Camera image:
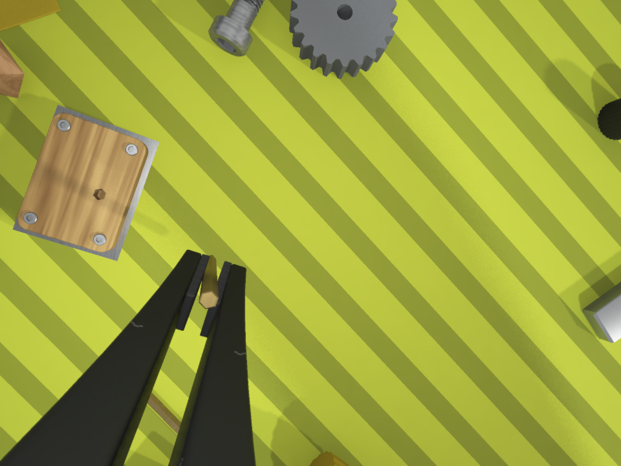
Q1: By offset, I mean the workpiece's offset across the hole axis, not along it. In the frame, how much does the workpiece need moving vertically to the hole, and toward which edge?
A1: 29.1 mm, toward the top edge

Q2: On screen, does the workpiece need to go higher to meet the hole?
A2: Yes

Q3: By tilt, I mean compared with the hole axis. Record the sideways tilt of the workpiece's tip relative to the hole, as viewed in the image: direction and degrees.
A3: Left, 2°

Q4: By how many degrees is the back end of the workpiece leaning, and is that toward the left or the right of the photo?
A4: 2°, toward the right.

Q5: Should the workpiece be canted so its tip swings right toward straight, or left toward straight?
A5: Right

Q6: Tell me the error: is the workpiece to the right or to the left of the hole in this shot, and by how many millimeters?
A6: To the right, 48.1 millimeters

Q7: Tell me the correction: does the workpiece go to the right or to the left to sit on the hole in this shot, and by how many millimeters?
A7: To the left, 48.1 millimeters

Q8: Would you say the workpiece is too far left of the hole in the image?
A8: No
